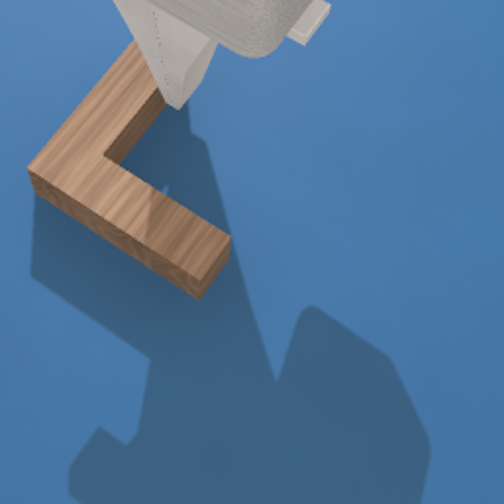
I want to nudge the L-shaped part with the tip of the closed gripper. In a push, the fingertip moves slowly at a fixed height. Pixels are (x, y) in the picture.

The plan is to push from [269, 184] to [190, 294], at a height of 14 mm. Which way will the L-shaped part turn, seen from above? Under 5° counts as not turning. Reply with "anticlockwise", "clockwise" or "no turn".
clockwise
